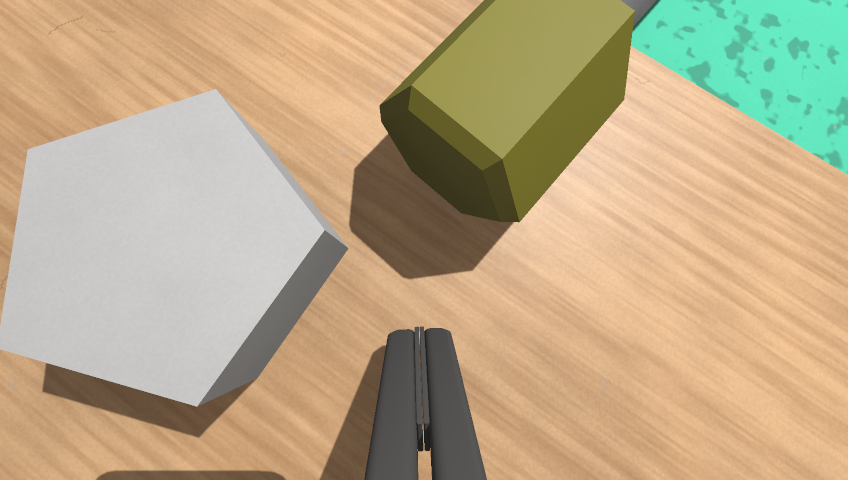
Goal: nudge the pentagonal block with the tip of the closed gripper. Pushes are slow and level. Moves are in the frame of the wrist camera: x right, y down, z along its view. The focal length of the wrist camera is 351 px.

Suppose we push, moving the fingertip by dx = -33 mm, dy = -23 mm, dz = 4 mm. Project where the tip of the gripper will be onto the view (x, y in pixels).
(295, 248)

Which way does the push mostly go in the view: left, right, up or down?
left

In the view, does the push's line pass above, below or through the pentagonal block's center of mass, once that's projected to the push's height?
Above it

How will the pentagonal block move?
It slides, and turns counterclockwise by about 10° (seen from above).
